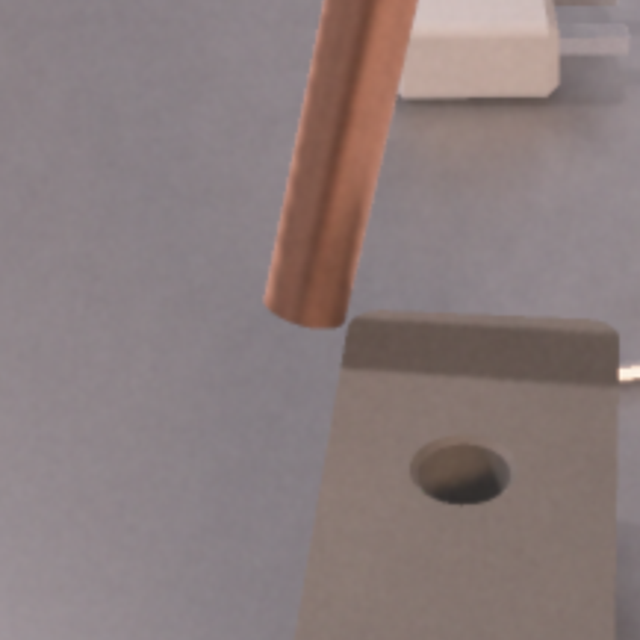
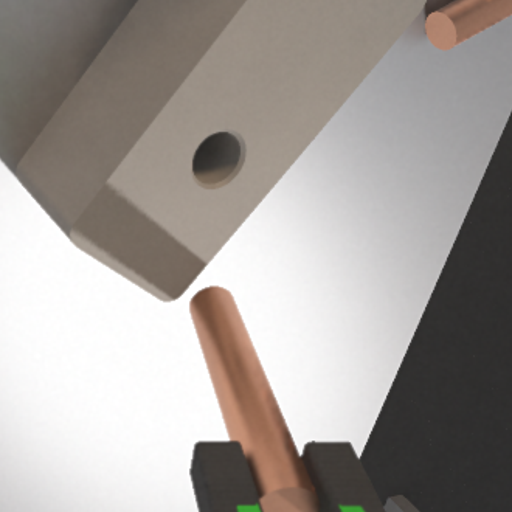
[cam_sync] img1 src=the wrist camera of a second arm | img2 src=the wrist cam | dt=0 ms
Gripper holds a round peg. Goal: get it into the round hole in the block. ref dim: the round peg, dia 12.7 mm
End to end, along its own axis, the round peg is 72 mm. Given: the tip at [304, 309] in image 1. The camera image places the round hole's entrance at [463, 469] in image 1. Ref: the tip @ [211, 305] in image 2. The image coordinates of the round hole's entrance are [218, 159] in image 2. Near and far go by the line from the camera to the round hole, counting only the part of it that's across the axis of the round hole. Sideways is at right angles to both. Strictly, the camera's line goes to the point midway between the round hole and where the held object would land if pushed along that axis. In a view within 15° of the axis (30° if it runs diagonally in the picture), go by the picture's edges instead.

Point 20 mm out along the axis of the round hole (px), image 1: [458, 357]
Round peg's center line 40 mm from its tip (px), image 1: [359, 53]
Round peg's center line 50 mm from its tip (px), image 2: [257, 431]
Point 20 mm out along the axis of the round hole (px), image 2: [265, 190]
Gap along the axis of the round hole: 4.9 mm
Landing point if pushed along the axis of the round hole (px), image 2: [202, 296]
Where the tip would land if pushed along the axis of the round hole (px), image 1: [308, 335]

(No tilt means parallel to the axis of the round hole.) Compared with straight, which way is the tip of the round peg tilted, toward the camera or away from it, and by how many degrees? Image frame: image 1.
Toward the camera, 11°

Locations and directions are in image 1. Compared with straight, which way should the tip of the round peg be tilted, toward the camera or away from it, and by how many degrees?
Away from the camera, 11°

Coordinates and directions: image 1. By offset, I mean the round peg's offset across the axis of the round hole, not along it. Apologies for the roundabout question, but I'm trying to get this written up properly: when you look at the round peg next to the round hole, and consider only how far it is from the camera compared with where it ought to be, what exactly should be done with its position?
Move it closer to the camera

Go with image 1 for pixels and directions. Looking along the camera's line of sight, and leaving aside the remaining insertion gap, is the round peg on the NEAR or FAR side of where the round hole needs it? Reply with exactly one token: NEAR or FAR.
FAR

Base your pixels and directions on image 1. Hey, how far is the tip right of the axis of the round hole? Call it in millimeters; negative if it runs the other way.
-21.6

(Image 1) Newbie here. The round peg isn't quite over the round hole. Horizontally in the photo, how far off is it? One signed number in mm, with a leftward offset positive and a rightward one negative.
+21.6 mm

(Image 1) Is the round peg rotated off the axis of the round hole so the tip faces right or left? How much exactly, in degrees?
Left, 17°

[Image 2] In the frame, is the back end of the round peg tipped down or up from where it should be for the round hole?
down

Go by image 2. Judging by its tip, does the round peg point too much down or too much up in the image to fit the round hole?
up
